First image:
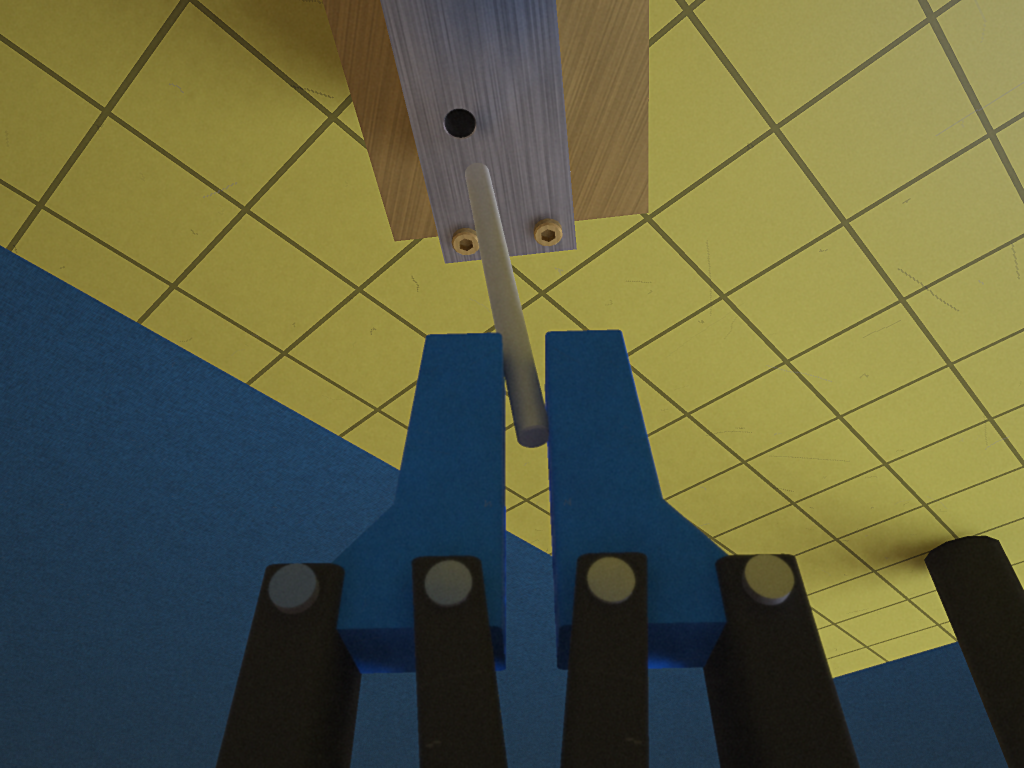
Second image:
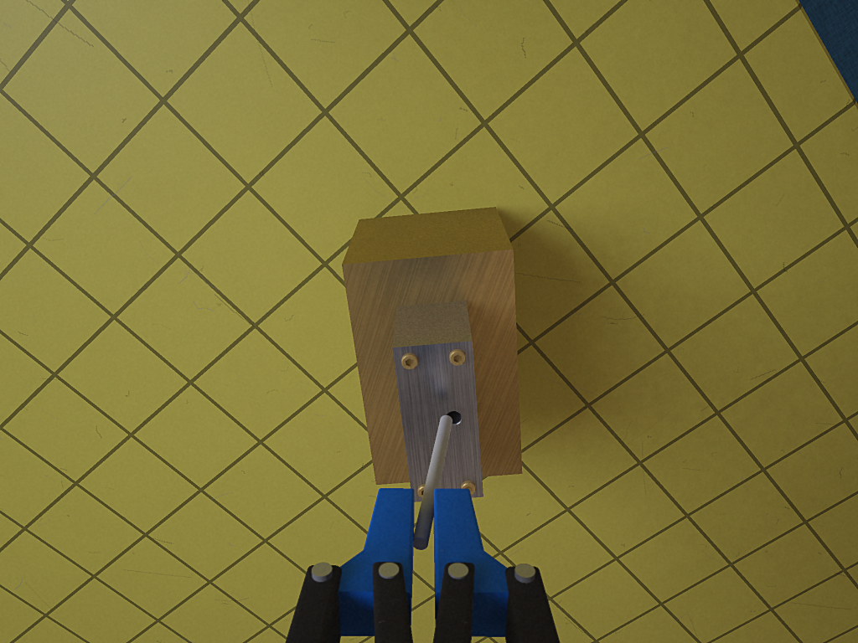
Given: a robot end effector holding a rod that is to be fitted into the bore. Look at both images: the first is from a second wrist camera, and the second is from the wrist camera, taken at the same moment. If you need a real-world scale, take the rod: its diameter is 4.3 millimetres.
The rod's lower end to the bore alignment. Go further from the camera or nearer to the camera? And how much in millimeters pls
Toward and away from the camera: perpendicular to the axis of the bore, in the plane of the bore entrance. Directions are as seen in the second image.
5 mm further

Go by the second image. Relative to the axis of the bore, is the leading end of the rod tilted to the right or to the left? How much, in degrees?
8 degrees right

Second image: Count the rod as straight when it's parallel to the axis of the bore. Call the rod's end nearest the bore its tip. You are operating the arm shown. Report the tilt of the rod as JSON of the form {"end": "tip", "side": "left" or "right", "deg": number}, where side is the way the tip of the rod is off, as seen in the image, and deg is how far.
{"end": "tip", "side": "right", "deg": 8}

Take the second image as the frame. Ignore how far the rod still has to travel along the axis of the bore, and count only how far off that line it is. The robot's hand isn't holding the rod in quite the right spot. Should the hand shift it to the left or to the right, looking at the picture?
It should shift it to the right.

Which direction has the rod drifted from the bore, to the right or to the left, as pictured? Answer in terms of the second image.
It has drifted to the left.

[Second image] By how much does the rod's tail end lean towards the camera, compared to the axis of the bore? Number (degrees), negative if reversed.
+1

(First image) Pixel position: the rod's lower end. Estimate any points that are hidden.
(476, 172)

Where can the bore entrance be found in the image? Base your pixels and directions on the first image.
(459, 124)

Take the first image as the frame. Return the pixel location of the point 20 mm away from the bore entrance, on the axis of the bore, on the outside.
(454, 185)

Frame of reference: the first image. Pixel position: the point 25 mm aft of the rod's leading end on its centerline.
(495, 259)

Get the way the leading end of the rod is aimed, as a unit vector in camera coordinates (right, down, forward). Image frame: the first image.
[-0.15, -0.72, 0.67]

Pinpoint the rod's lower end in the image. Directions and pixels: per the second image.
(446, 420)

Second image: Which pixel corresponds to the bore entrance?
(453, 418)

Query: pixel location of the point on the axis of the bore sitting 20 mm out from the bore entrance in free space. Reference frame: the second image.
(455, 450)

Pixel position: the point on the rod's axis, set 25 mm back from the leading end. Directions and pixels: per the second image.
(437, 462)

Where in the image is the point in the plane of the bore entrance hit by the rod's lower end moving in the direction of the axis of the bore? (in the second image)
(445, 407)

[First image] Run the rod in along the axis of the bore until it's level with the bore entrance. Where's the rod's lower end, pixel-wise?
(478, 147)

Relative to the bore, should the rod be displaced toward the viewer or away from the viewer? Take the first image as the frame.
Toward the viewer

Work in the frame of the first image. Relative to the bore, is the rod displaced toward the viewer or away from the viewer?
Away from the viewer
